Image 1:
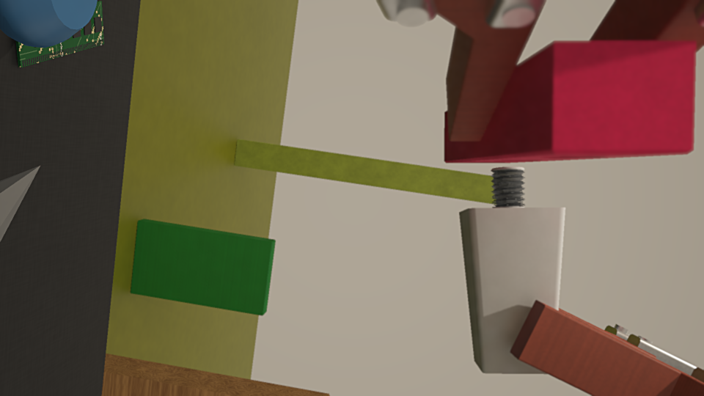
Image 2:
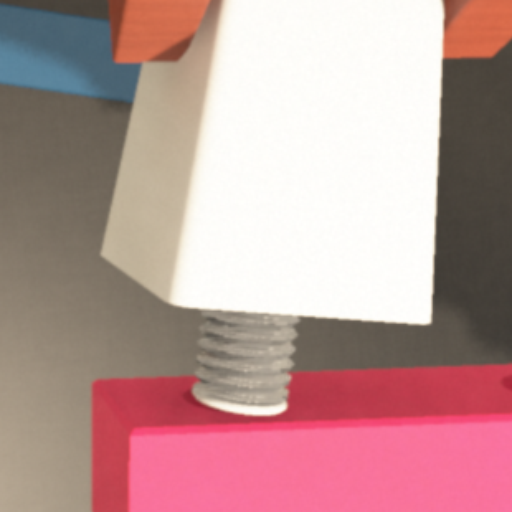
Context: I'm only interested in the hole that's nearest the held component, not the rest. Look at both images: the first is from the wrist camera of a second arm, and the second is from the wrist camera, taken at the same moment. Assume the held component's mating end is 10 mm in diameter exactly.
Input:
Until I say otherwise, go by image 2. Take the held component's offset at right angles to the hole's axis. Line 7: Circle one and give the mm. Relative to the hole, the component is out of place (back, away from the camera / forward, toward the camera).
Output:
Forward, toward the camera, 7.2 mm
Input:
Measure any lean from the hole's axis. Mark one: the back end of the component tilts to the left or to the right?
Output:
right
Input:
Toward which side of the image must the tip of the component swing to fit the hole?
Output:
Right
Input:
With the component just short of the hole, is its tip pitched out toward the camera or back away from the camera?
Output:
Out toward the camera
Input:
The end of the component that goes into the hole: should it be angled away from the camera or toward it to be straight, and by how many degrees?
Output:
Away from the camera, 2°
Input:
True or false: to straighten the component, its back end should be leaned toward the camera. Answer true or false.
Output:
true
